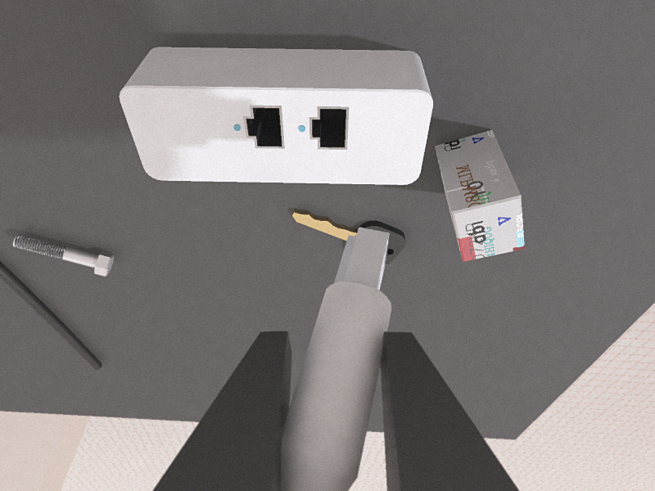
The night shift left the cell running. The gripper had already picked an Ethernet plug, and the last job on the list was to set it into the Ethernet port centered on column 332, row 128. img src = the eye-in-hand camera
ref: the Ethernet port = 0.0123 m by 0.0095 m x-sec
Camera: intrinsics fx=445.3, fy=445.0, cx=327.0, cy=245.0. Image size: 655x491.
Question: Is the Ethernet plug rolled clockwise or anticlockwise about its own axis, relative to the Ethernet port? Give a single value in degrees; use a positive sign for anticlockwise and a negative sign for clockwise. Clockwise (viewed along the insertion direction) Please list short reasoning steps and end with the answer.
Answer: Across its tip, its midline runs from (353, 242) to (392, 249)
Matched to the Ethernet port, that would run from (353, 241) to (392, 249)
So it's rolled about 1° anticlockwise
Final answer: 1

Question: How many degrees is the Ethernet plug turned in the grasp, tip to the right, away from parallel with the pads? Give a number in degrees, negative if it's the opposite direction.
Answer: 14

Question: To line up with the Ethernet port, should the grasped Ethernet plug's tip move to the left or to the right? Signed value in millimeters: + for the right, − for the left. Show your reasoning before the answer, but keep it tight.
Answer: Tip at (372, 245), Ethernet port at (332, 128)
Gap along the axis ≈ 41.5 mm
Pushed straight in, it lands at (365, 142)
Its miss has a component of 32.6 px to the right
Scale that way ≈ 3.52 px/mm
Offset = 32.6 / 3.52 = 9.3 mm
Final answer: -9.3

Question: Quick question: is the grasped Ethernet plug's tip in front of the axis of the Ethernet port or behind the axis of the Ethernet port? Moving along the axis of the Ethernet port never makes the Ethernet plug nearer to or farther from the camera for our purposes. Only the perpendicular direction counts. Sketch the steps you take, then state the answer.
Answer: Tip at (372, 245), Ethernet port at (332, 128)
Gap along the axis ≈ 41.5 mm
Pushed straight in, it lands at (365, 142)
Its miss has a component of 14.7 px away from the viewer
Scale that way ≈ 3.07 px/mm
Offset = 14.7 / 3.07 = 4.8 mm
Final answer: behind

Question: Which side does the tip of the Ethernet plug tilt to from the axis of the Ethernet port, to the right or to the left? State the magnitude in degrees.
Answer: 14° right

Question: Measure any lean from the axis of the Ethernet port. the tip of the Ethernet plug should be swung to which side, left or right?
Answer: left

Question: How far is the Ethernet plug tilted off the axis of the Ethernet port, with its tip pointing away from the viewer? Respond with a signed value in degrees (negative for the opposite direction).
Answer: -7

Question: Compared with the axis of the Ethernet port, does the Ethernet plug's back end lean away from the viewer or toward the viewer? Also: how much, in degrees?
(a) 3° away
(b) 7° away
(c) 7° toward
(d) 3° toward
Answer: b
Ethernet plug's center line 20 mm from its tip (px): (352, 324)
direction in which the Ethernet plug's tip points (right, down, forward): [0.26, -0.77, 0.58]
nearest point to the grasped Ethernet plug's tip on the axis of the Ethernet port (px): (330, 231)
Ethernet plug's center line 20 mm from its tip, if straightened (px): (377, 320)
